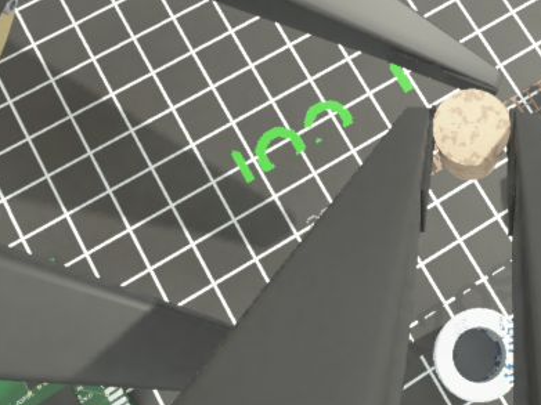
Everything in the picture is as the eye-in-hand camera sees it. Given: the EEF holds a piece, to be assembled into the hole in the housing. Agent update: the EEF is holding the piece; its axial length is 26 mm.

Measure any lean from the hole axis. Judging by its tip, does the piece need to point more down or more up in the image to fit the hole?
down
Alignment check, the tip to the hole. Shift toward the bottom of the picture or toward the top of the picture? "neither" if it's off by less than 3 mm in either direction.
Down
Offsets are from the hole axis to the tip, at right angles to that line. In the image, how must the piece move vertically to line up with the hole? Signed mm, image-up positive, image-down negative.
-38.4 mm
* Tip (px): (470, 151)
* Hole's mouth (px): (479, 354)
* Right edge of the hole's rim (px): (506, 354)
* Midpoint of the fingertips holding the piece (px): (471, 125)
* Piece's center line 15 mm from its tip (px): (471, 138)
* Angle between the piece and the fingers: 44°
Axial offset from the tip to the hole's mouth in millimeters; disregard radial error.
Can't tell exactly when looking along the axis: about 24 to 46 mm. A look from the side would settle it.
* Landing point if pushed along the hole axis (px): (461, 191)
